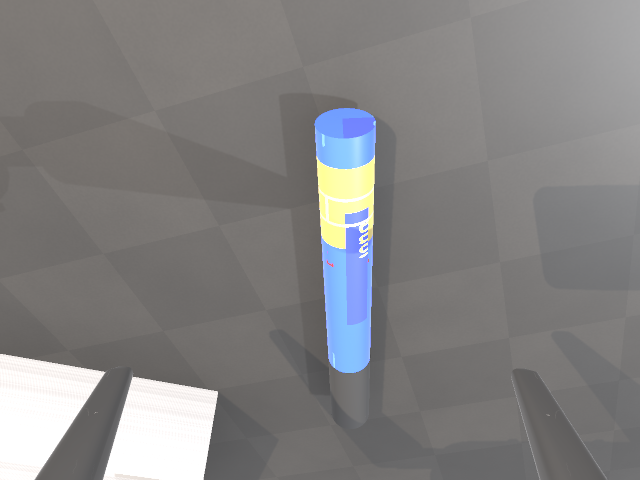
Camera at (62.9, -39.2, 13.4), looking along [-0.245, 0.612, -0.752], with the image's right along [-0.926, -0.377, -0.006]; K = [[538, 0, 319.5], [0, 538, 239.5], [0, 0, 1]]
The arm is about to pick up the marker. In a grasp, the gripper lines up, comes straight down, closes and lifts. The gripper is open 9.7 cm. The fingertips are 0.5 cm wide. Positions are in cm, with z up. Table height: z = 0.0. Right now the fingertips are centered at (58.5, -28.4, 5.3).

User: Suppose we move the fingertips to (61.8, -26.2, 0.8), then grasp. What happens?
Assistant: A finger hits the marker on the way in.

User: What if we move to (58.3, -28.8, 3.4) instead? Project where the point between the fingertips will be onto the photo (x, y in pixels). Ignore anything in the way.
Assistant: (334, 308)
